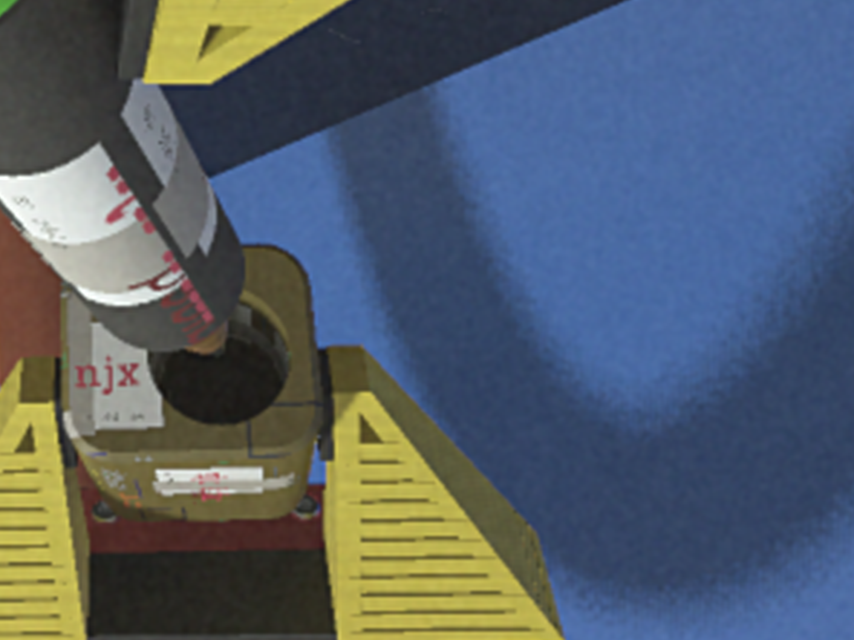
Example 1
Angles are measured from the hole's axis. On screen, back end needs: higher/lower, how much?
Lower, 2°
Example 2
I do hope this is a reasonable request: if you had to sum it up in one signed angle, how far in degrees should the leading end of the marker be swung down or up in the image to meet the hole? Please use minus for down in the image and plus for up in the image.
+2°
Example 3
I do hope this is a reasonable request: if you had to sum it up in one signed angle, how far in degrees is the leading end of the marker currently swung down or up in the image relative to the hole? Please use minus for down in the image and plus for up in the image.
-2°
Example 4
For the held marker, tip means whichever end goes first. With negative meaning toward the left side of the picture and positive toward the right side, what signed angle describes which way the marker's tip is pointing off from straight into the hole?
+10°
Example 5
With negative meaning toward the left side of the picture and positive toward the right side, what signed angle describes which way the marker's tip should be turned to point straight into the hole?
-10°
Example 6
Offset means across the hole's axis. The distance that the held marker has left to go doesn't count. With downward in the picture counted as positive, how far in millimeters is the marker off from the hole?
+4.6 mm
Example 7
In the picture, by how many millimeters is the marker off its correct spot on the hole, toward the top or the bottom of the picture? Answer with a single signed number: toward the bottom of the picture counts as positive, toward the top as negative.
+4.6 mm
